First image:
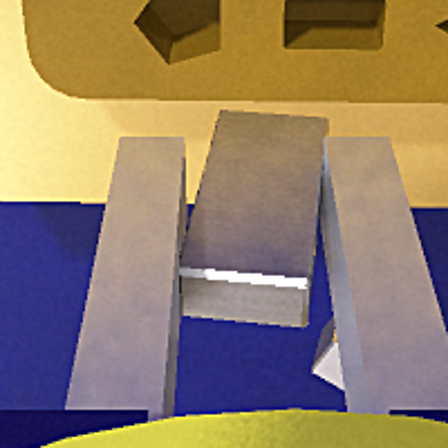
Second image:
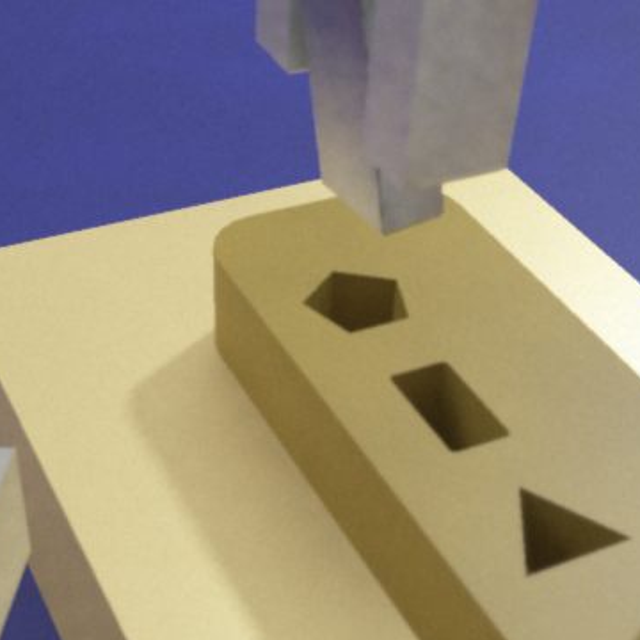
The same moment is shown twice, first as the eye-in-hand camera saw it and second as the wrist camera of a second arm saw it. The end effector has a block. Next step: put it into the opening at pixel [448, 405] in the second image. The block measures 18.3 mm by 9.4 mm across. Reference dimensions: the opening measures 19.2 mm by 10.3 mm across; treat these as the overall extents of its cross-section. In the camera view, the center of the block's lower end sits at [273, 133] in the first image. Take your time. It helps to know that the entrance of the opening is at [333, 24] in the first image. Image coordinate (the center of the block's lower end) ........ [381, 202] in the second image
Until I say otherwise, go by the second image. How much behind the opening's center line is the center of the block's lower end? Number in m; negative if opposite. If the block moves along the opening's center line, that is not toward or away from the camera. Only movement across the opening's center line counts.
+0.0054
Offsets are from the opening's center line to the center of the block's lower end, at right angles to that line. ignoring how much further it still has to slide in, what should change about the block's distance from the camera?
make it closer
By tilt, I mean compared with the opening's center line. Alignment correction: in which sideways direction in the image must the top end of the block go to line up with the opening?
Right
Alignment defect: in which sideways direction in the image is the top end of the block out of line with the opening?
Left
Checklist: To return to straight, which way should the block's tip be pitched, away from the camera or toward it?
The tip should be pitched 2° away from the camera.
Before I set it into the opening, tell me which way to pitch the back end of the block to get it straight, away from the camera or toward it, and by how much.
Toward the camera by 2°
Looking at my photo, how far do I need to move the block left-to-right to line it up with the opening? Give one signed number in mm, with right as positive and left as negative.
+13.0 mm
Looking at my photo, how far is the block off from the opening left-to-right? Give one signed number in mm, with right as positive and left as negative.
-13.0 mm
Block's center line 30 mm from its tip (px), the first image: [250, 253]
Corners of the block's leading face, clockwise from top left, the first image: [223, 109], [325, 117], [322, 157], [224, 149]
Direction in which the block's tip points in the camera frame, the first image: [0.15, -0.62, 0.77]
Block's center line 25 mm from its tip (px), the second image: [365, 17]
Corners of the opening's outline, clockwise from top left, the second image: [387, 376], [445, 360], [512, 435], [452, 454]
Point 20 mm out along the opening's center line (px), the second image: [465, 293]
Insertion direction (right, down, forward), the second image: [-0.05, 0.71, 0.70]
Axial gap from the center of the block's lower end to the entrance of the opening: 0.0295 m
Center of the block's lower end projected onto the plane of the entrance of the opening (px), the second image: [366, 373]
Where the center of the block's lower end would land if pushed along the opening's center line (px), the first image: [271, 61]
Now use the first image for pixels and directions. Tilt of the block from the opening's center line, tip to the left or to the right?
Right
